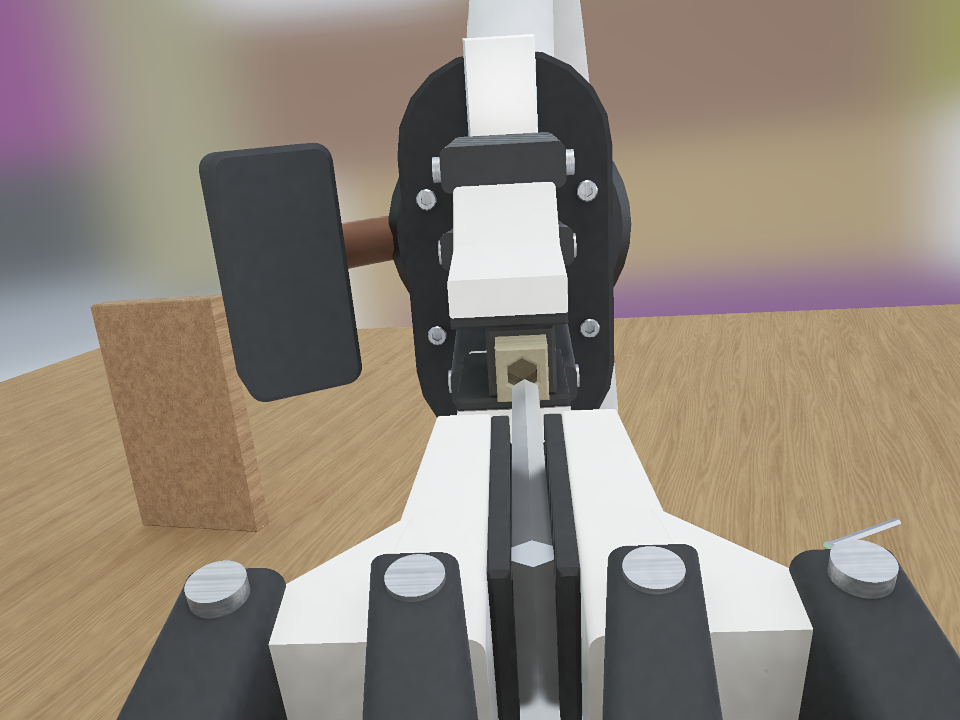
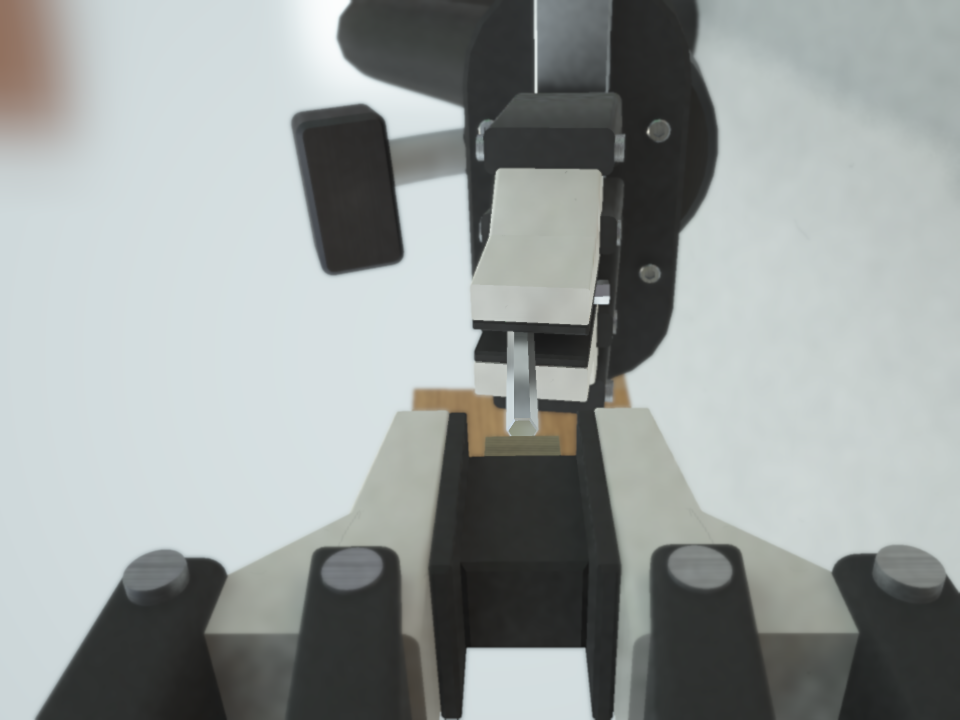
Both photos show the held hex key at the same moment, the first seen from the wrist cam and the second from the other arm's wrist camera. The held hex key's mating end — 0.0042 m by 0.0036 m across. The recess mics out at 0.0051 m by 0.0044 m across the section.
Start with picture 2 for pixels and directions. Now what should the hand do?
It's lined up and straight, so push it straight in.
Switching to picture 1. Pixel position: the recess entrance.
(522, 375)
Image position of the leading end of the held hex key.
(525, 392)
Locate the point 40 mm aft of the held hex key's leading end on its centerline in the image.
(532, 546)
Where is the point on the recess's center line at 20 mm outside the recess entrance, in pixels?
(525, 428)
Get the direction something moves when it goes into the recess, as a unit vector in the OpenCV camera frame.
[0.03, -0.31, 0.95]
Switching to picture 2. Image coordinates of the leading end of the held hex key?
(522, 431)
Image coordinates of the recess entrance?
(522, 461)
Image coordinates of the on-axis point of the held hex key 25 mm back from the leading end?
(520, 343)
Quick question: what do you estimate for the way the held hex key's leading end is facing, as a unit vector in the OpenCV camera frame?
[-0.03, 0.46, -0.89]
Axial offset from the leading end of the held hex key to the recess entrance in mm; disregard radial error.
7.2 mm
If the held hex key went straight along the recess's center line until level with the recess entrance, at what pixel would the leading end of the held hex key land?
(522, 463)
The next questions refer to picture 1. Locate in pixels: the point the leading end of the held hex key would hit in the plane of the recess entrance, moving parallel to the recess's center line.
(524, 375)
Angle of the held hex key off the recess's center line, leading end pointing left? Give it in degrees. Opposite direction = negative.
0
